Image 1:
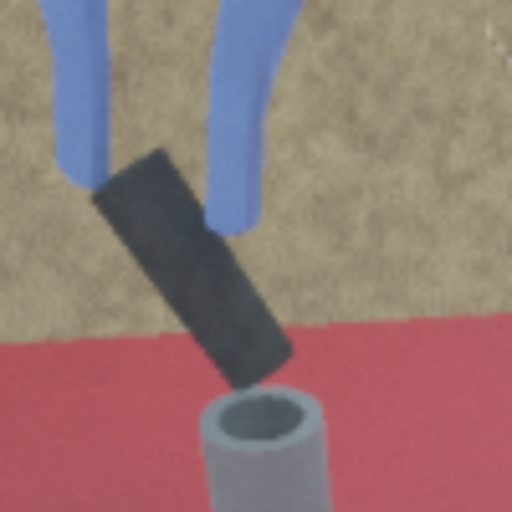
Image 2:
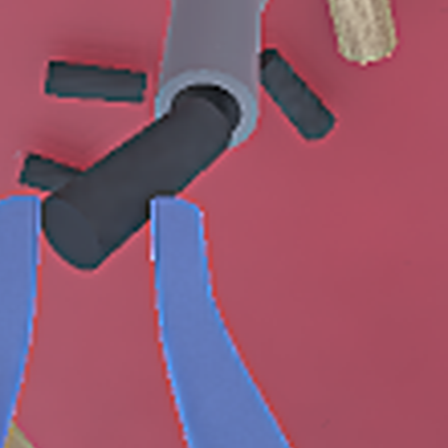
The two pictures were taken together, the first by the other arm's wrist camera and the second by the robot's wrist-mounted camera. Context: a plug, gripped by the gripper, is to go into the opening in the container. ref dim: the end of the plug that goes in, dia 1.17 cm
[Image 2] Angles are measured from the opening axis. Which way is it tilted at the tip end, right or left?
right

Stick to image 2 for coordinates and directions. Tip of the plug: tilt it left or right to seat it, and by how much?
Left by 32°

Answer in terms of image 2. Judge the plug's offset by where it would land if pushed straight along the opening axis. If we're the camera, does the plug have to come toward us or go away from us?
away from us

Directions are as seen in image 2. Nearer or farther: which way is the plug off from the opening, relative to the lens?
Nearer

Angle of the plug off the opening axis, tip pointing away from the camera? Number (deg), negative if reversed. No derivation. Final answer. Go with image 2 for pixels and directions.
-1
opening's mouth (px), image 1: (261, 418)
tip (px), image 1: (264, 370)
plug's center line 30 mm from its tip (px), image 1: (139, 192)
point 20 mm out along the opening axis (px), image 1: (246, 295)
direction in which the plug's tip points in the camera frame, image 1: [0.51, 0.77, 0.39]
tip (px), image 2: (204, 125)
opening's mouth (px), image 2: (205, 112)
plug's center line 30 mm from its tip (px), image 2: (83, 222)
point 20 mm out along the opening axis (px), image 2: (197, 189)
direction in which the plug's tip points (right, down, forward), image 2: [0.67, -0.44, 0.60]
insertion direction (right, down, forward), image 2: [0.17, -0.58, 0.80]
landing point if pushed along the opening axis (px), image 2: (206, 101)
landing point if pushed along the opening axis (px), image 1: (269, 410)

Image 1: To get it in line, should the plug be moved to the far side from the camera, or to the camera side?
To the camera side, 2.0 mm.

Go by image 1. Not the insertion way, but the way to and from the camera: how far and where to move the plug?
2.0 mm closer to the camera
